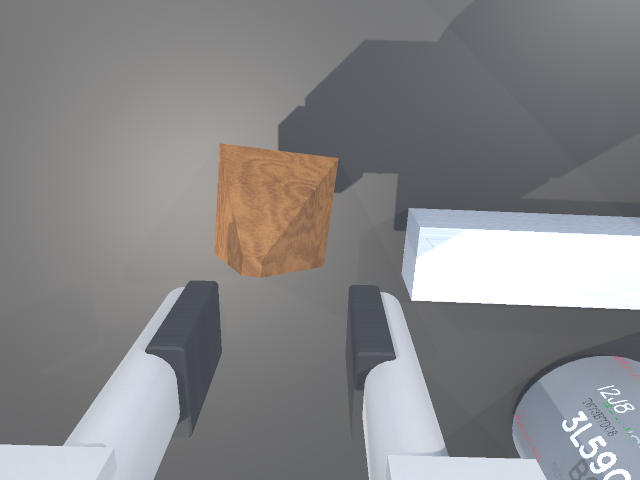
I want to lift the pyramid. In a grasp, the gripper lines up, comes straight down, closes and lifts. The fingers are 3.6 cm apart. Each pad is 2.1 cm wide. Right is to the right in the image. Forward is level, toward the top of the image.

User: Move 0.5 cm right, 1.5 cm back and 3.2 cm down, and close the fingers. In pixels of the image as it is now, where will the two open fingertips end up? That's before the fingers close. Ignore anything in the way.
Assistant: [257, 311] and [357, 313]

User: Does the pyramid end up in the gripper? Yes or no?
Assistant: No
